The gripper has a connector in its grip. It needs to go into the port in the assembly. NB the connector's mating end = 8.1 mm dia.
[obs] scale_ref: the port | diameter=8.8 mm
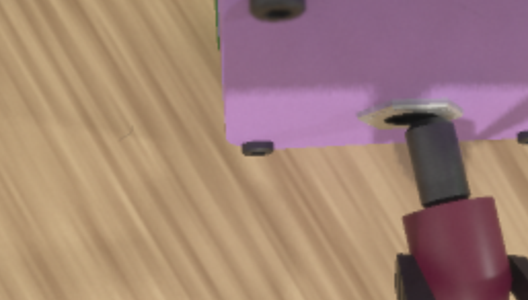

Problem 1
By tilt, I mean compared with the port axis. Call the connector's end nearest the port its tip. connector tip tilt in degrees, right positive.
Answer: -8
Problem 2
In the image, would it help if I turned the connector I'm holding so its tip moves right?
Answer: Yes
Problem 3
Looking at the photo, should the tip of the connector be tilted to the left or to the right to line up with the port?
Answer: To the right.
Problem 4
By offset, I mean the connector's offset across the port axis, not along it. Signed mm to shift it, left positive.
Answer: 2.5 mm
